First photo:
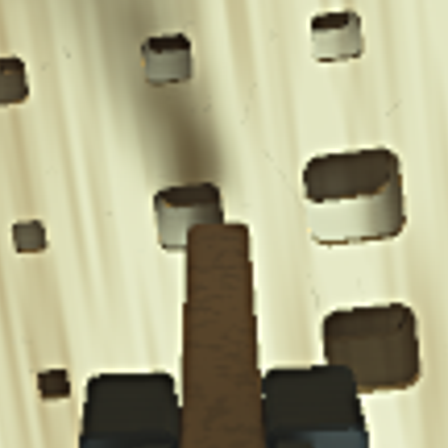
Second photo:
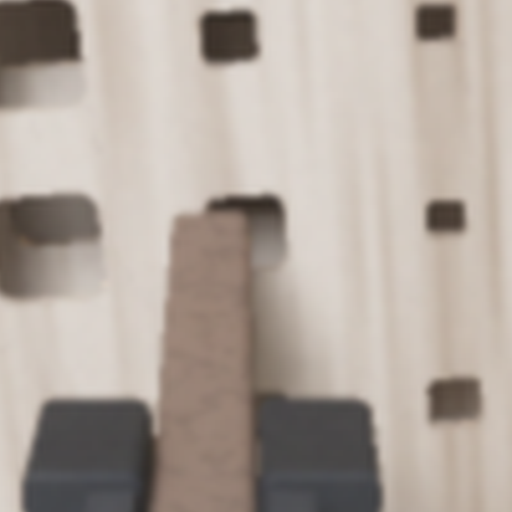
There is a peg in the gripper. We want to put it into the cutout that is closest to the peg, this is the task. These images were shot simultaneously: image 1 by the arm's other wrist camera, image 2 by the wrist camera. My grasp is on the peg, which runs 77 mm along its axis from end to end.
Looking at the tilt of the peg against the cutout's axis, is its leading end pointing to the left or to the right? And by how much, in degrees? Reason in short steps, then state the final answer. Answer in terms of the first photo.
Leading end at (218, 253)
50 mm back along its center line: (221, 401)
If it were straight, that would be at (226, 406)
The difference has a component of 5.0 px to the left
At about 9.51 px/mm, that's 5.0 / 9.51 = 0.5 mm
Its back end leans asin(0.5 / 50) = 1° that way, so its leading end points to the right
So: 1 degree right

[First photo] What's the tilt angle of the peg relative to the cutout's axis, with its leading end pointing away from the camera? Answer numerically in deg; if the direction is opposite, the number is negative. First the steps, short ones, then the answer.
If it were straight, the peg would be seen about 19° from end-on
It's seen about 18° from end-on
Its back end leans 19 - 18 = 1° nearer to the camera, so its leading end points further from the camera
So: 1

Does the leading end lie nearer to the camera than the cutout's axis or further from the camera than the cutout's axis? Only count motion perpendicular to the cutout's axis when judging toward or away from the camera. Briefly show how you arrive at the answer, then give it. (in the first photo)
The first photo: leading end at (218, 253), cutout at (189, 217)
The second photo: leading end at (210, 248), cutout at (245, 234)
Let g be the gap along the axis, d the offset away from the first photo's camera, and s the offset to the right in the first photo
s ≈ 3.8 mm
In the first photo it looks 4.8 mm out along the axis: 0.31 g + 0.95 d - 0.03 s = 4.8
In the second photo it looks 1.6 mm out along the axis: 0.33 g - 0.94 d - 0.02 s = 1.6
Solving: g = 10.3 mm, d = 1.8 mm
So: further

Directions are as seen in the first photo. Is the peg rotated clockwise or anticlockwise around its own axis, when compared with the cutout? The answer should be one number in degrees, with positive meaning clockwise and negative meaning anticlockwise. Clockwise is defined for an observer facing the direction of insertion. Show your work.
Across its leading end, its midline runs from (187, 254) to (250, 251)
Matched to the cutout, that would run from (187, 256) to (250, 249)
So it's rolled about 4° clockwise
So: 4
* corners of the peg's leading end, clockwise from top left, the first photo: (185, 224), (249, 221), (251, 281), (189, 283)
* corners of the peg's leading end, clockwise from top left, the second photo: (170, 212), (249, 211), (249, 285), (171, 285)
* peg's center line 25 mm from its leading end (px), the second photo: (208, 338)
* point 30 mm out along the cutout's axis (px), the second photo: (245, 333)
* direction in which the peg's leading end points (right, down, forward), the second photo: [-0.01, -0.37, 0.93]
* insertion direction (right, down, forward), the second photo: [0.00, -0.36, 0.93]
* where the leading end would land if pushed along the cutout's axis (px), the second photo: (211, 218)
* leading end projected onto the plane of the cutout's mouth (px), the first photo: (217, 229)
